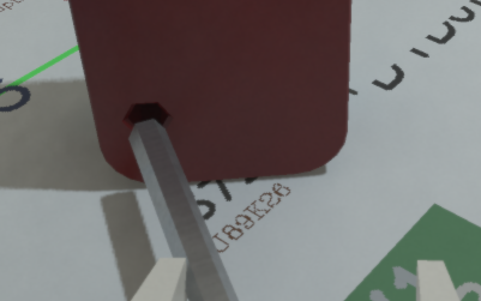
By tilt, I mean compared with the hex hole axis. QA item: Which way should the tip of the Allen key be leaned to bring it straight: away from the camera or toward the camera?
The tip should be leaned 6° toward the camera.
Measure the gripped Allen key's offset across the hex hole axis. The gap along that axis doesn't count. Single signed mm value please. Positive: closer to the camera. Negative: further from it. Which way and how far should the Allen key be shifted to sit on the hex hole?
1.4
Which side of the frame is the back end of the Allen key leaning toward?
Right
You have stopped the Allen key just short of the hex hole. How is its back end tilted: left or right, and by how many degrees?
Right, 15°
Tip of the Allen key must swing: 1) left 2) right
2
